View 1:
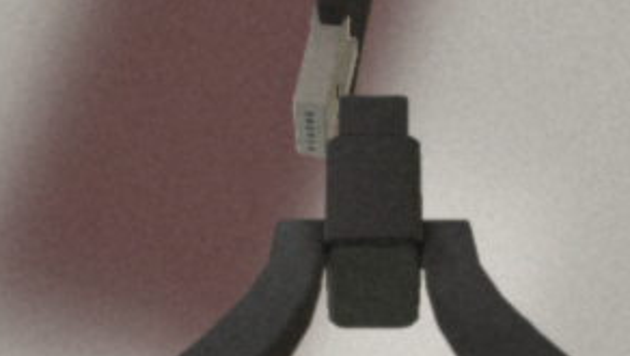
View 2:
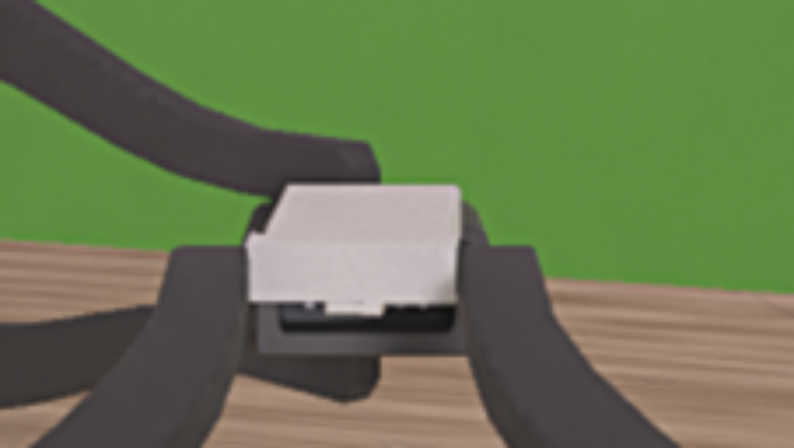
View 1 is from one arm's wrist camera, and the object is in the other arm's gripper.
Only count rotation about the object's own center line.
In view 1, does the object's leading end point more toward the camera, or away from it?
Toward
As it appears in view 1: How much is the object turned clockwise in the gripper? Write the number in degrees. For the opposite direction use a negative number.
2
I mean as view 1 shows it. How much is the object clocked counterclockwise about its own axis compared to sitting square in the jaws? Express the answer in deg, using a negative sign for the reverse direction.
-2
